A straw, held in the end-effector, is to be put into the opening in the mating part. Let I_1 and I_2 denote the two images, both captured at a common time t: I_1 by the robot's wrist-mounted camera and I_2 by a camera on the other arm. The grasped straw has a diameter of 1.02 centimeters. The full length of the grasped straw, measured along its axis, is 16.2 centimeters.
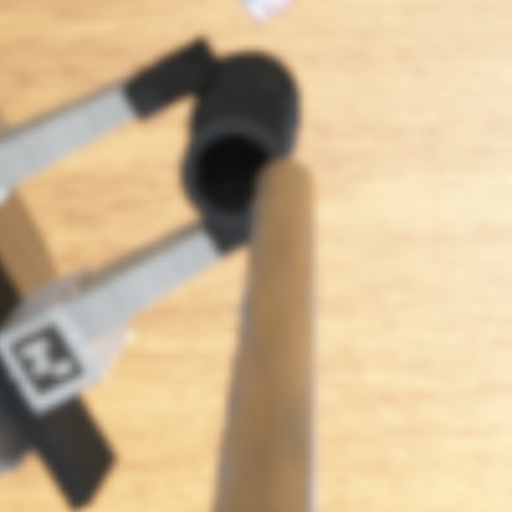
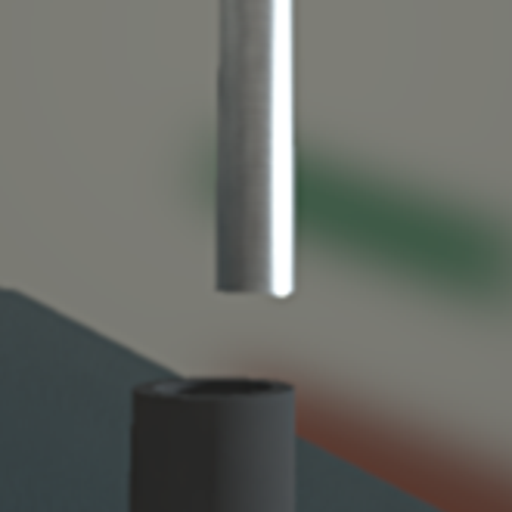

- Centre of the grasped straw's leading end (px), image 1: [287, 189]
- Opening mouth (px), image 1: [234, 173]
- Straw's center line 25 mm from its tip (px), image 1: [283, 238]
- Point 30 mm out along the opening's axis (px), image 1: [223, 228]
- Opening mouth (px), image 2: [213, 386]
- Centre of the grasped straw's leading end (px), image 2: [254, 291]
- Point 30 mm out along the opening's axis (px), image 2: [217, 134]
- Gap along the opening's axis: 10.6 mm
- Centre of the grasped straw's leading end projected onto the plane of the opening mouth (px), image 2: [253, 378]
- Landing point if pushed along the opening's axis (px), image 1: [289, 171]

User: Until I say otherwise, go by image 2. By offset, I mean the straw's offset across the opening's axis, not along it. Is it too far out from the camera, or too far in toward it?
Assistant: Too far out from the camera, 8.1 mm.

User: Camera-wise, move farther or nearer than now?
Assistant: Nearer

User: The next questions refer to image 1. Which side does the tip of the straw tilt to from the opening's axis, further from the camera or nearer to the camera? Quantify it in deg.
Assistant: 0 degrees

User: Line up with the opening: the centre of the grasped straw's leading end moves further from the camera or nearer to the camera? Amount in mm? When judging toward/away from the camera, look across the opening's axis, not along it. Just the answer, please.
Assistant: 1.7 mm further
